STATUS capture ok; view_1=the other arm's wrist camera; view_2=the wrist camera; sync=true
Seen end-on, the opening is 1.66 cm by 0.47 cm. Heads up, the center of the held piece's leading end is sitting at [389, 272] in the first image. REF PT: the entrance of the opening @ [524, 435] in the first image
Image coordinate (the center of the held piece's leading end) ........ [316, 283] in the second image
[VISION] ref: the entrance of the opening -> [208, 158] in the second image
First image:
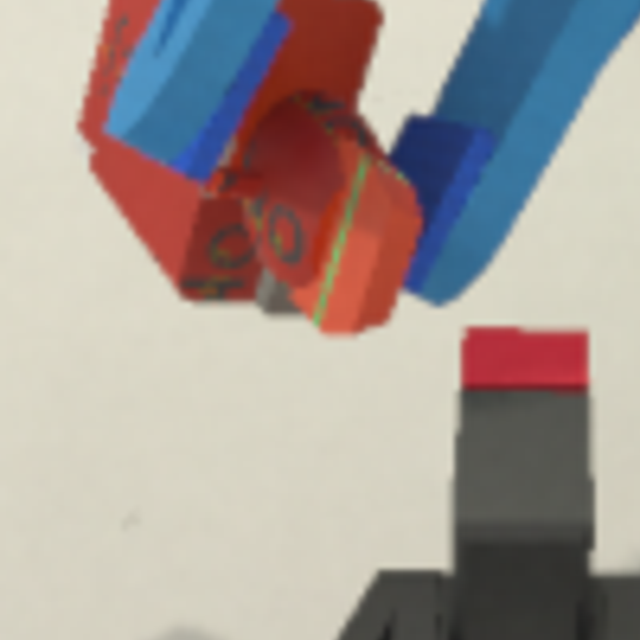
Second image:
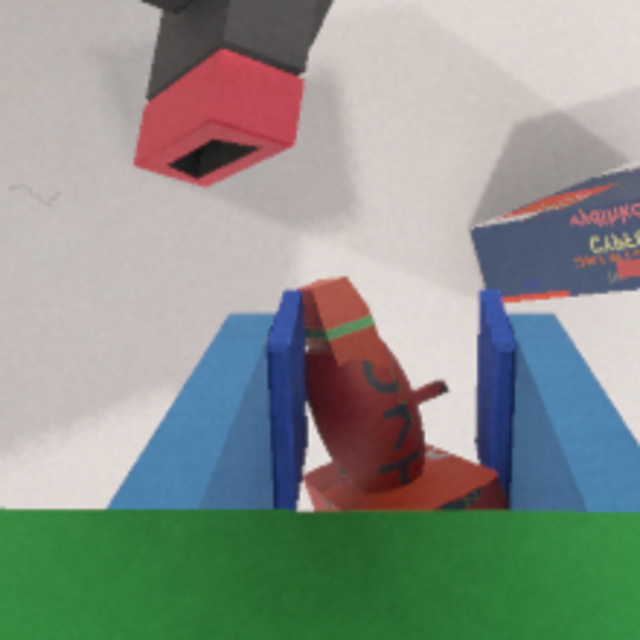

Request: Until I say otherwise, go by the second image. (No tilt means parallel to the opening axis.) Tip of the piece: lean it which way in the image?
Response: Right

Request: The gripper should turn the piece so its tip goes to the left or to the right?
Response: So the tip goes to the right.

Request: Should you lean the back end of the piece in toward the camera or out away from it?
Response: toward

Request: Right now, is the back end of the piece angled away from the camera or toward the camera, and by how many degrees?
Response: Away from the camera, 13 degrees

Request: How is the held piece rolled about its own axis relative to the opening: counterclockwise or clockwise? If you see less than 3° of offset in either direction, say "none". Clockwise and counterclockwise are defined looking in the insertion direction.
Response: Counterclockwise

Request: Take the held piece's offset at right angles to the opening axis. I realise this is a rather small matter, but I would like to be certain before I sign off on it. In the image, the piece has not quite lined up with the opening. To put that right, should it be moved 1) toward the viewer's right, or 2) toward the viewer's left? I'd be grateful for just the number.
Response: 2

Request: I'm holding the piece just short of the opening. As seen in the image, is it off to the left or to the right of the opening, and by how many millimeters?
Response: To the right, 13 mm
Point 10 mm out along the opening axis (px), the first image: [525, 361]
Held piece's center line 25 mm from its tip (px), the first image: [264, 138]
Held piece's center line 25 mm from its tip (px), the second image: [398, 504]
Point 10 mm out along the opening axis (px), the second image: [193, 247]
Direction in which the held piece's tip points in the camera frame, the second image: [-0.34, -0.94, -0.05]
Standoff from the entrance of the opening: 12 mm
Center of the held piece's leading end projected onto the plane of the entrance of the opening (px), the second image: [332, 173]
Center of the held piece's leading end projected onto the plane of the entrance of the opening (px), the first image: [377, 358]

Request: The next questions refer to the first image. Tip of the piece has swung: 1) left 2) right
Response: 2
